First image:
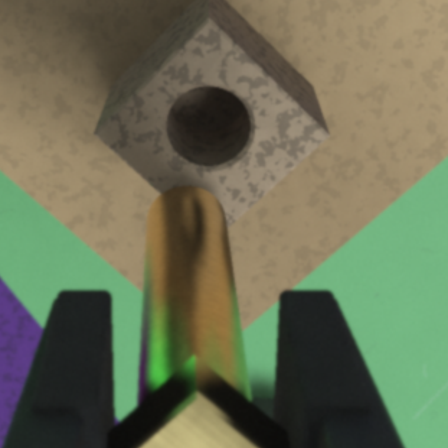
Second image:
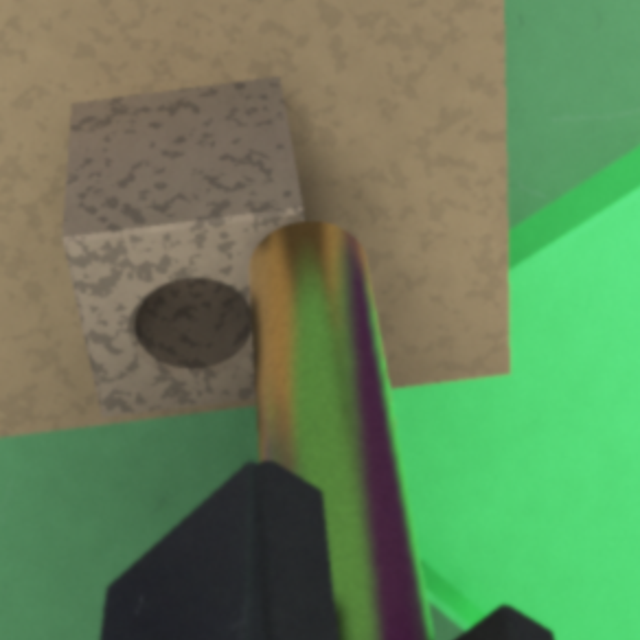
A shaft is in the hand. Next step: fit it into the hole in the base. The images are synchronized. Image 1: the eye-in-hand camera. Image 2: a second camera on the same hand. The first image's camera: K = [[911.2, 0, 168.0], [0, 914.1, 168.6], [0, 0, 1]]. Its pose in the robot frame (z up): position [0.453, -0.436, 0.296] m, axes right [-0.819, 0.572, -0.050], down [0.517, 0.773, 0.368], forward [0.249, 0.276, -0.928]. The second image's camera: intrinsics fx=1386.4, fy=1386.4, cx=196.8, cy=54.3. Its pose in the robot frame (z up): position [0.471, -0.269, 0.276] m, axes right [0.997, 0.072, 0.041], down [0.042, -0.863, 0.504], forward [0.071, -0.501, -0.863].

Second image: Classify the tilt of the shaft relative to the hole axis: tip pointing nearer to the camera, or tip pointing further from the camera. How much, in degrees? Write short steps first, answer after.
If it were straight, the shaft would be seen about 40° from end-on
It's seen about 38° from end-on
Its tail end leans 40 - 38 = 2° nearer to the camera, so its tip points further from the camera
So: Further, 2°
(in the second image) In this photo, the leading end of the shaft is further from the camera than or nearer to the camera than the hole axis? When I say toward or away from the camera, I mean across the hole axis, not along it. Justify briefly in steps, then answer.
The second image: tip at [308, 270], hole at [194, 328]
The first image: tip at [186, 222], hole at [208, 128]
Let g be the gap along the axis, d the offset away from the second image's camera, and s the offset to the right in the second image
s ≈ 15.4 mm
In the second image it looks -6.4 mm out along the axis: 0.66 g + 0.75 d - 0.05 s = -6.4
In the first image it looks 17.9 mm out along the axis: 0.33 g - 0.66 d + 0.68 s = 17.9
Solving: g = 2.7 mm, d = -9.9 mm
So: Nearer
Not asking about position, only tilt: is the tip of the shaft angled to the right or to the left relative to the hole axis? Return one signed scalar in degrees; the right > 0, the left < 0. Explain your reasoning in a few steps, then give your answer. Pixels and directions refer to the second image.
Tip at [308, 270]
50 mm back along its center line: [345, 596]
If it were straight, that would be at [366, 606]
The difference has a component of 19.7 px to the left
At about 10.57 px/mm, that's 19.7 / 10.57 = 1.9 mm
Its tail end leans asin(1.9 / 50) = 2° that way, so its tip points to the right
So: 2
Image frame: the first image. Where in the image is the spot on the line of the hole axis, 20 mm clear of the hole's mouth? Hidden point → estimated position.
[207, 168]
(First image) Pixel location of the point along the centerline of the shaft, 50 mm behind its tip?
[192, 375]
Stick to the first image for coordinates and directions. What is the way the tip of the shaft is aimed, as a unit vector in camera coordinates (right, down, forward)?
[0.00, -0.37, 0.93]
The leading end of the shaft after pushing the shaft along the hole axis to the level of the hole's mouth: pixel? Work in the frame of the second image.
[306, 256]
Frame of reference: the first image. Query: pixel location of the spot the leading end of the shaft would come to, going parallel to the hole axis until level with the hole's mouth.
[186, 216]
